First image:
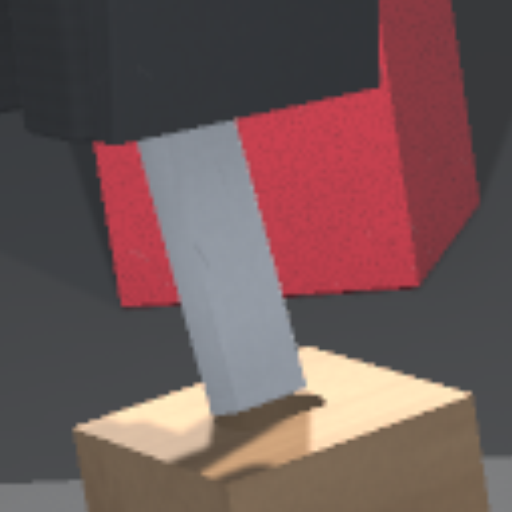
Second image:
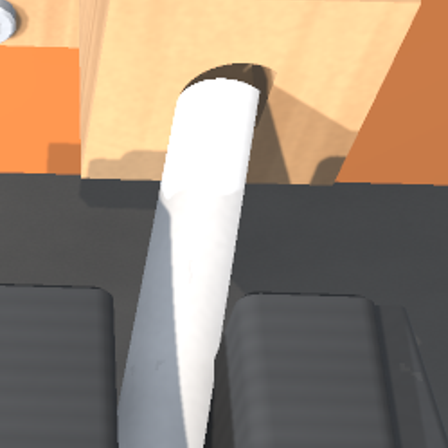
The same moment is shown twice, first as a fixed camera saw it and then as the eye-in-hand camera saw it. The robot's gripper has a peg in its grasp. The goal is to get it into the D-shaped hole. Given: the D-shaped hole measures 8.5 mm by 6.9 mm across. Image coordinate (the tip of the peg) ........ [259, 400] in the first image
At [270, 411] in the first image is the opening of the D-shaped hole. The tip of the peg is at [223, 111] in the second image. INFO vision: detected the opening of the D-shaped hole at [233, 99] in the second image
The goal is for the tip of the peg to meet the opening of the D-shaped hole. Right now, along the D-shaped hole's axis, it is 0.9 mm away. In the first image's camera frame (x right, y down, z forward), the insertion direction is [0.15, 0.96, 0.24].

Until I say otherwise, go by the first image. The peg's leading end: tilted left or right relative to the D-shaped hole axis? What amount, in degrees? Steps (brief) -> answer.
Leading end at [259, 400]
20 mm back along its center line: [188, 140]
If it were straight, that would be at [217, 140]
The difference has a component of 28.6 px left
At about 13.64 px/mm, that's 28.6 / 13.64 = 2.1 mm
Its back end leans asin(2.1 / 20) = 6° that way, so its leading end points right
Final answer: 6 deg right
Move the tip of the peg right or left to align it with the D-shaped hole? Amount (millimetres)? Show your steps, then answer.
Leading end at [259, 400], D-shaped hole at [270, 411]
Gap along the axis ≈ 0.9 mm
Pushed straight in, it lands at [260, 411]
Its miss has a component of 9.0 px left
Scale that way ≈ 13.47 px/mm
Offset = 9.0 / 13.47 = 0.7 mm
Final answer: 0.7 mm right
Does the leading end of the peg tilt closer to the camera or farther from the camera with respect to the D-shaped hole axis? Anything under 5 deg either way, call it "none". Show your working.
If it were straight, the peg would be seen about 72° from end-on
It's seen about 82° from end-on
Its back end leans 82 - 72 = 10° farther from the camera, so its leading end points closer to the camera
Final answer: closer
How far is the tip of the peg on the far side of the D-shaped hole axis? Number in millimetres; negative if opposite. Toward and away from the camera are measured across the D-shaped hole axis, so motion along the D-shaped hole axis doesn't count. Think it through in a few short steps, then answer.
The first image: leading end at [259, 400], D-shaped hole at [270, 411]
The second image: leading end at [223, 111], D-shaped hole at [233, 99]
Let g be the gap along the axis, d the offset away from the first image's camera, and s the offset to the right in the first image
s ≈ -0.7 mm
In the first image it looks 1.0 mm out along the axis: 0.95 g + 0.3 d = 1.0
In the second image it looks -0.8 mm across the axis (right is positive): -0.7 d + 0.71 s = -0.8
Solving: g = 0.9 mm, d = 0.4 mm
Final answer: +0.4
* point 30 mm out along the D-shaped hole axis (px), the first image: [206, 19]
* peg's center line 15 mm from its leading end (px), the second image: [195, 273]
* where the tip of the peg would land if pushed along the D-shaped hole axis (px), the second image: [223, 102]
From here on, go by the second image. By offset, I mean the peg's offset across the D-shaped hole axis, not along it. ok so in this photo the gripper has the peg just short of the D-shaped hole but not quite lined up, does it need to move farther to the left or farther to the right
farther to the right
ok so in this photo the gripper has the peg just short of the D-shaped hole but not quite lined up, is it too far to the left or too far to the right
too far to the left
